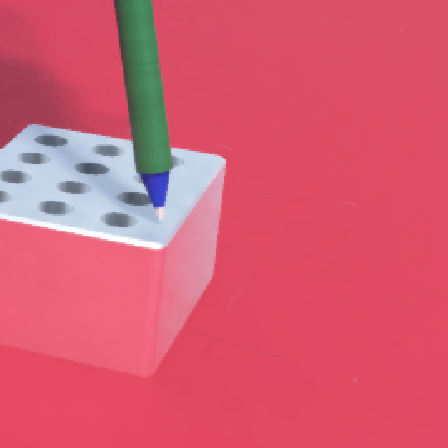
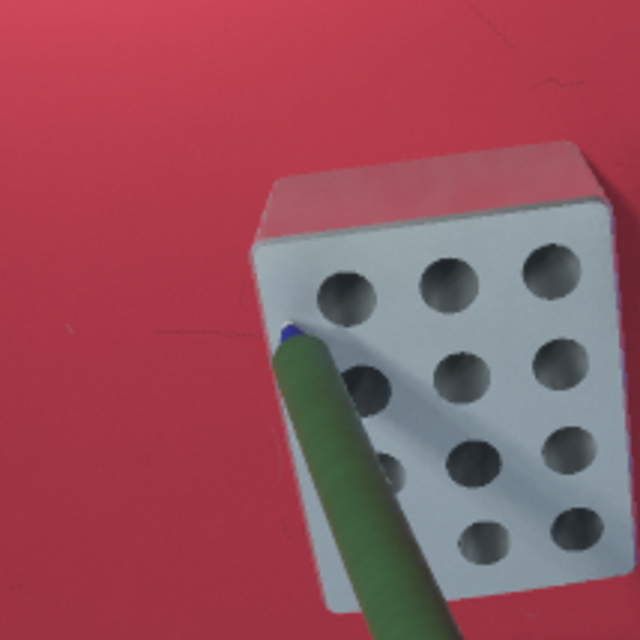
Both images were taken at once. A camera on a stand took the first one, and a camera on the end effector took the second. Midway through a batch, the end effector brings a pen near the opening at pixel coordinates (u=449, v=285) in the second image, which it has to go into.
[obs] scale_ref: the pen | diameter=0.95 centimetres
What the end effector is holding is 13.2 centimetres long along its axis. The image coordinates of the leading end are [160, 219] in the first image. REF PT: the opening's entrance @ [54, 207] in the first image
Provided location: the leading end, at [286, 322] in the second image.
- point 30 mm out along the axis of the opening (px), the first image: [63, 100]
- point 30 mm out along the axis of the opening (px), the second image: [459, 363]
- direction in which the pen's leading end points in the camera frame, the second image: [-0.35, -0.38, 0.86]
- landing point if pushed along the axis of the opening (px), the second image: [287, 319]
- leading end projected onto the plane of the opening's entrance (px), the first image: [160, 224]
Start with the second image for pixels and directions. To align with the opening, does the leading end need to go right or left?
right
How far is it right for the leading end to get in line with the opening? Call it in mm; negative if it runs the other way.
27
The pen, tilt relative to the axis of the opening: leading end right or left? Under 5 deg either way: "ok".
left
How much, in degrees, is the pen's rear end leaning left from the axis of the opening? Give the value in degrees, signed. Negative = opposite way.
-15.3
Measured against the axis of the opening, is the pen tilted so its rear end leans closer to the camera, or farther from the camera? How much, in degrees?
4.0 deg farther
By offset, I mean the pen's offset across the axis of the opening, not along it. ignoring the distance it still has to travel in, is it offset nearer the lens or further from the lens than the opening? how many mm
further from the lens, 8 mm
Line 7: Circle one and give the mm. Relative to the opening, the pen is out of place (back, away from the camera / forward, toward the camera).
Back, away from the camera, 8 mm
